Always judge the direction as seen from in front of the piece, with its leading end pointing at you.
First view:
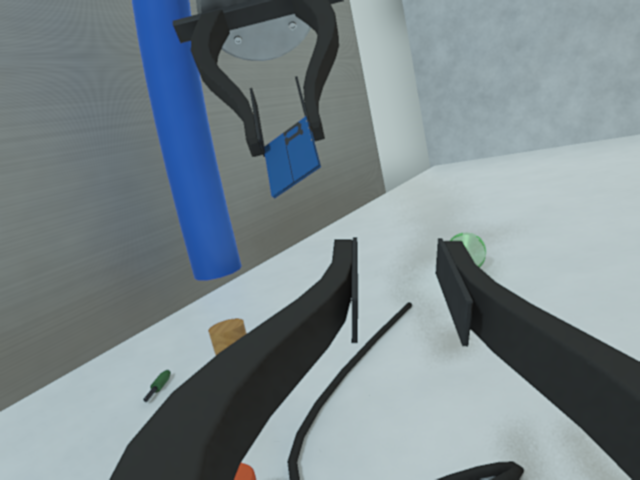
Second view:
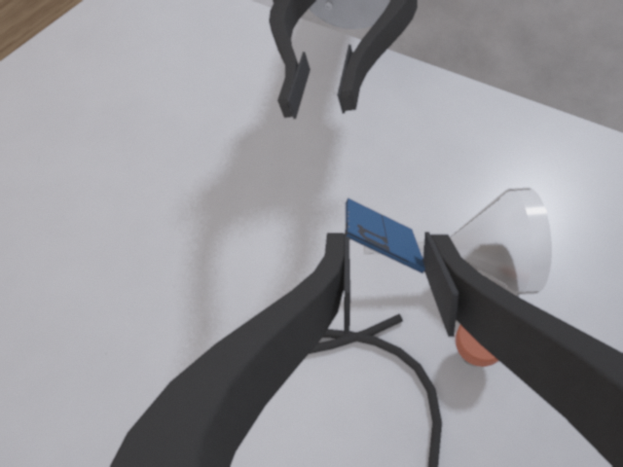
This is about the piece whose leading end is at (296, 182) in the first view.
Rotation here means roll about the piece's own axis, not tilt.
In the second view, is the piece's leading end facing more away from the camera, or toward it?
away

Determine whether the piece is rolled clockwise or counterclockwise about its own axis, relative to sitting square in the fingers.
counterclockwise
